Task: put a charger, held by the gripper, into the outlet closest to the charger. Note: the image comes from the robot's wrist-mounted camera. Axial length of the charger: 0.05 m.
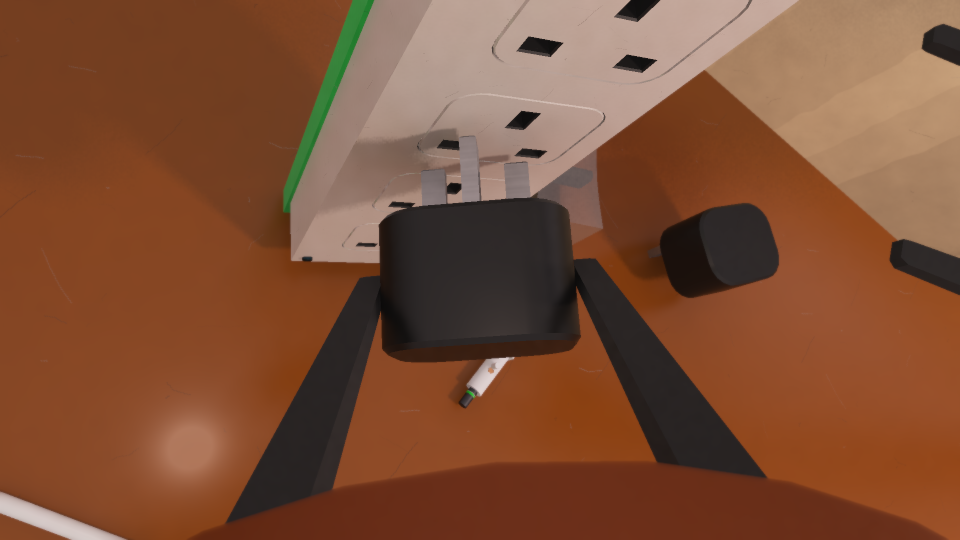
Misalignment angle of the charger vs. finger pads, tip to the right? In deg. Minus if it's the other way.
+1
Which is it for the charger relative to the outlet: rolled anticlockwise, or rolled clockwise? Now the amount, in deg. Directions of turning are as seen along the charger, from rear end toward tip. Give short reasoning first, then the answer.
Across its tip, its midline runs from (415, 158) to (527, 149)
Matched to the outlet, that would run from (417, 148) to (521, 159)
So it's rolled about 27° anticlockwise
So: Anticlockwise, 27°
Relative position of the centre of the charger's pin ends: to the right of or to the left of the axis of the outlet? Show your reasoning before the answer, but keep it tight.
Tip at (471, 154), outlet at (508, 134)
Gap along the axis ≈ 2.7 mm
Pushed straight in, it lands at (470, 144)
Its miss has a component of 39.0 px to the left
Scale that way ≈ 4.0 px/mm
Offset = 39.0 / 4.0 = 9.8 mm
So: Left
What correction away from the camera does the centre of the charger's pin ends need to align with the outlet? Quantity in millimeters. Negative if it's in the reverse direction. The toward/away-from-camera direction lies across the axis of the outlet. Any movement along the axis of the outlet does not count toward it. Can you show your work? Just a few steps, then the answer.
Tip at (471, 154), outlet at (508, 134)
Gap along the axis ≈ 2.7 mm
Pushed straight in, it lands at (470, 144)
Its miss has a component of 6.4 px further from the camera
Scale that way ≈ 1.68 px/mm
Offset = 6.4 / 1.68 = 3.8 mm
So: -3.8
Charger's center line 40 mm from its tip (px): (480, 310)
